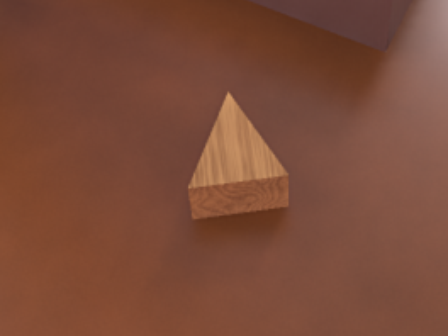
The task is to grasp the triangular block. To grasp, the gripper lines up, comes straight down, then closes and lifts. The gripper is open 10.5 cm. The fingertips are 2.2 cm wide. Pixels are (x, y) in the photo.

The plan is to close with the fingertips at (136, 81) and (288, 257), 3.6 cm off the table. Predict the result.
A finger catches its edge, and pushes it aside.
